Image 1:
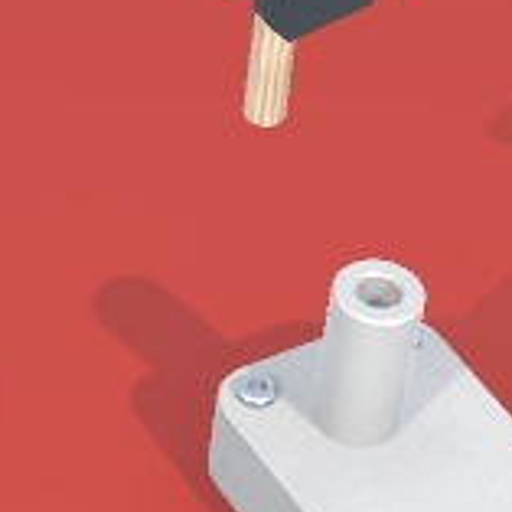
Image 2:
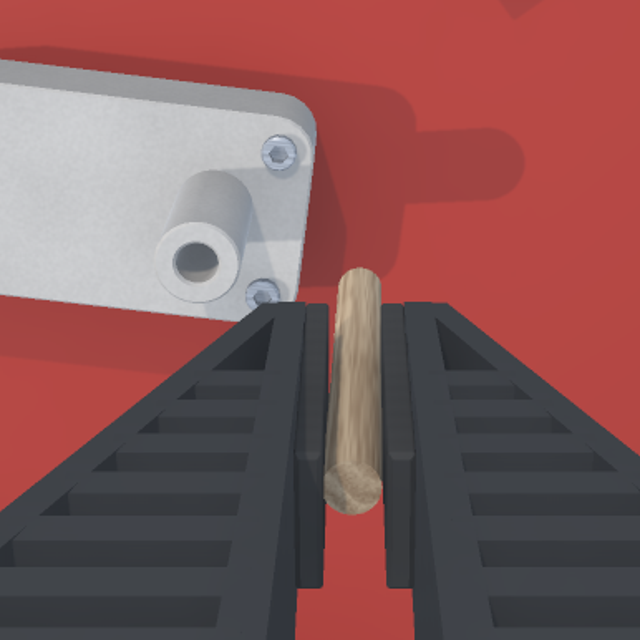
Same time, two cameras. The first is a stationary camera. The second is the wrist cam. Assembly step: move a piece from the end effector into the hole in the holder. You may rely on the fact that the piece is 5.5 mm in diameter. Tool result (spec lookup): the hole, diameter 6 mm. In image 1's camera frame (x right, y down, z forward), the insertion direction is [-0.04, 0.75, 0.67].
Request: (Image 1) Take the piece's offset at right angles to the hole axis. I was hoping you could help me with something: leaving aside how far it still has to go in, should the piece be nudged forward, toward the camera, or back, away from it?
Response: forward

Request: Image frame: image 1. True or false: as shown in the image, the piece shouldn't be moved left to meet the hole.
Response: True

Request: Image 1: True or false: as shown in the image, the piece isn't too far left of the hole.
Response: False

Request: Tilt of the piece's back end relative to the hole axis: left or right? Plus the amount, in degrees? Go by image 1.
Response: left, 1°

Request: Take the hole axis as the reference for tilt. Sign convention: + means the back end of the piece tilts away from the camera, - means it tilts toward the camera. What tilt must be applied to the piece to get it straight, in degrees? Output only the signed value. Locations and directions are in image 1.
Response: +2
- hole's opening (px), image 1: (379, 290)
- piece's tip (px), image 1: (264, 112)
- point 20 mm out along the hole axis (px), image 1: (399, 177)
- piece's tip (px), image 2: (359, 288)
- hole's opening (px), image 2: (196, 264)
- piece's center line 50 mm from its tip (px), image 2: (351, 485)
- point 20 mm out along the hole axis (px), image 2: (179, 324)
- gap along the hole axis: 16 mm
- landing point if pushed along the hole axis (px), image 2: (359, 244)
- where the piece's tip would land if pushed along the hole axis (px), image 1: (251, 198)
